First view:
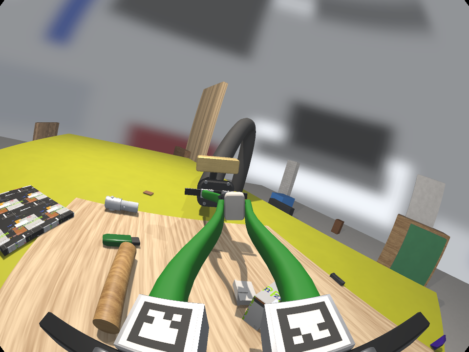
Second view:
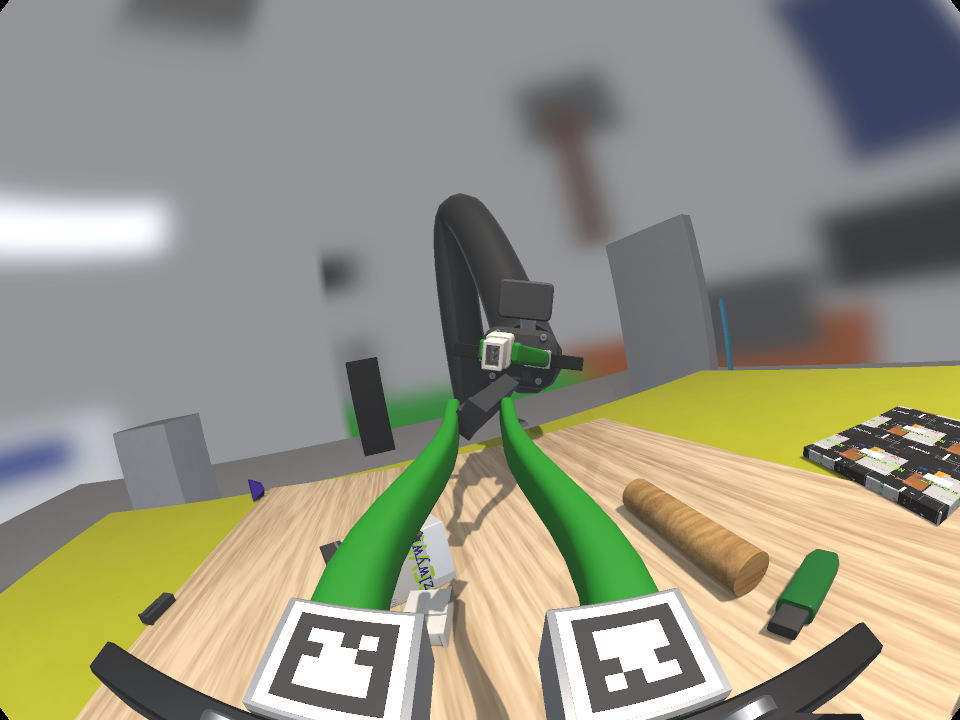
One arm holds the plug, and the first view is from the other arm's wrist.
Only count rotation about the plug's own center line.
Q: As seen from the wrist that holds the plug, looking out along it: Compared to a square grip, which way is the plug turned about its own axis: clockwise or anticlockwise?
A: Clockwise
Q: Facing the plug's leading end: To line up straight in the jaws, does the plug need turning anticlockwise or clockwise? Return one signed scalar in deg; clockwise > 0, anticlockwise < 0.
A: +30
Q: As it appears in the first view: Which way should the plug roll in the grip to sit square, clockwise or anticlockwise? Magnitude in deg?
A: 30° clockwise
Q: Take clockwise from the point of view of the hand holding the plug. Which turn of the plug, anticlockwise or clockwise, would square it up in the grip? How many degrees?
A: 30° anticlockwise
